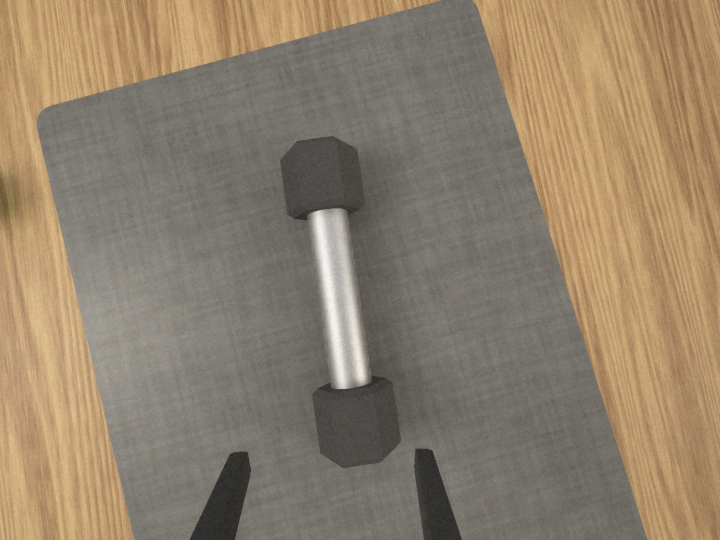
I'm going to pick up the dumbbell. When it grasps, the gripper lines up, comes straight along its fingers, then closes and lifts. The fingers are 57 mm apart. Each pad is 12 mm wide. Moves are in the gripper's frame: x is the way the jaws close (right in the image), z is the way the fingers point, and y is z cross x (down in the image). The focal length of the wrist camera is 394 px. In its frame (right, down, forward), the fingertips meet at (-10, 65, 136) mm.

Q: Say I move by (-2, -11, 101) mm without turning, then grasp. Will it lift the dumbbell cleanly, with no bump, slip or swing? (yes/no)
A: no

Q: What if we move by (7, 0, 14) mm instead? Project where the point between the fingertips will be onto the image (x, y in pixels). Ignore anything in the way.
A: (351, 427)

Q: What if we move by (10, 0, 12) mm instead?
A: (359, 431)

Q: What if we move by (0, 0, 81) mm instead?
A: (340, 326)

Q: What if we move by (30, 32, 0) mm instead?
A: (414, 516)

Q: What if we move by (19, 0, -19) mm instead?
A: (392, 513)

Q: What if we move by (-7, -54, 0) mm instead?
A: (298, 330)

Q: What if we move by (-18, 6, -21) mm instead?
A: (270, 535)

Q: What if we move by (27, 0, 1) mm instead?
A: (408, 456)
